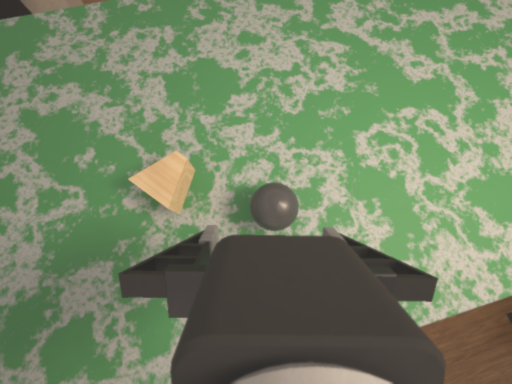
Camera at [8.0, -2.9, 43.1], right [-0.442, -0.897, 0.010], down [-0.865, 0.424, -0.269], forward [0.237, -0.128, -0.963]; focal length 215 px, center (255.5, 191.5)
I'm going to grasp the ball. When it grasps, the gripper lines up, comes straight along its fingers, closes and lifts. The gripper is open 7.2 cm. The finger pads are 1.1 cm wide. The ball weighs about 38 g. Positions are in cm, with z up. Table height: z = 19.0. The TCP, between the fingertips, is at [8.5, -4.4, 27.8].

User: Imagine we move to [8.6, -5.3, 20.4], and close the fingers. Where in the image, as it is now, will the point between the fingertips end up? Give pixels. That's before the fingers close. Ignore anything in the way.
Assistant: [272, 235]

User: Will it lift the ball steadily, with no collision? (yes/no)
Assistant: no

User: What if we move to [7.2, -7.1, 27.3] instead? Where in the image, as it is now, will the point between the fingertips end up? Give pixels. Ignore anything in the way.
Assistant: [311, 235]

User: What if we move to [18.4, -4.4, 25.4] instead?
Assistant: [218, 138]
